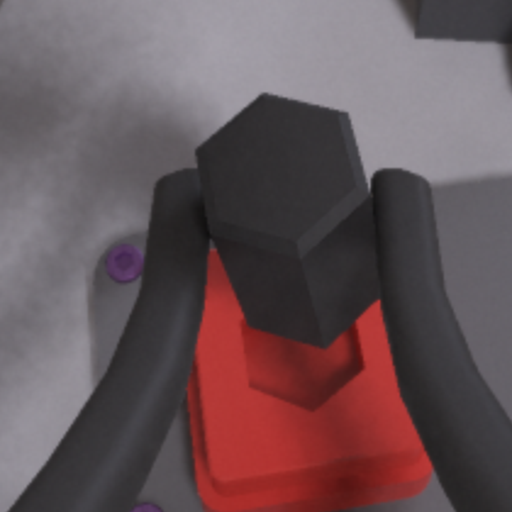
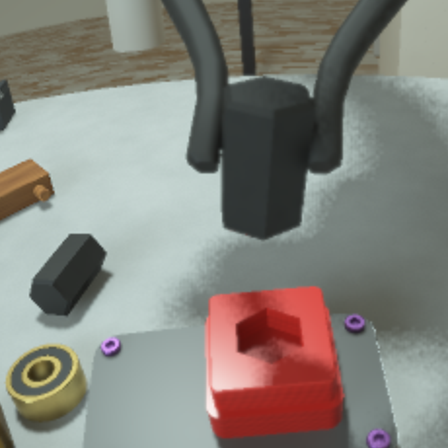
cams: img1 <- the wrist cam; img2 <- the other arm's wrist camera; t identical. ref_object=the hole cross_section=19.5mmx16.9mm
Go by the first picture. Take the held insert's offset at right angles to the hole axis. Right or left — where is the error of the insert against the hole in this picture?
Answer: Right
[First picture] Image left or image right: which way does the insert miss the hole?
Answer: Image right
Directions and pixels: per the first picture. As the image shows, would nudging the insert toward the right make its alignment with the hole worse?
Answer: Yes
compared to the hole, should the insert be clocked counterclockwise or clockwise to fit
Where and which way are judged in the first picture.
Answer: clockwise
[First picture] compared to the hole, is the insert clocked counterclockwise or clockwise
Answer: counterclockwise
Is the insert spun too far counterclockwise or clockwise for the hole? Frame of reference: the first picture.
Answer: Counterclockwise
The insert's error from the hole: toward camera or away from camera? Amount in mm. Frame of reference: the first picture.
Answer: Toward camera, 4.1 mm.
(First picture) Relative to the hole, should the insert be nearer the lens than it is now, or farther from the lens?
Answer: Farther
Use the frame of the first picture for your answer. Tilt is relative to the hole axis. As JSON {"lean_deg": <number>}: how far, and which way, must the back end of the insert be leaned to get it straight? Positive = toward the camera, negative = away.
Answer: {"lean_deg": -2}
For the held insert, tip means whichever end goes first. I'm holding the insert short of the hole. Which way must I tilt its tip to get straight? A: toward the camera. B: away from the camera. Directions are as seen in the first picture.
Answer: A
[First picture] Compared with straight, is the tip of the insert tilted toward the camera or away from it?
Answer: The tip is tilted 2° away from the camera.
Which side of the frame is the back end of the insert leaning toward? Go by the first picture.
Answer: Left
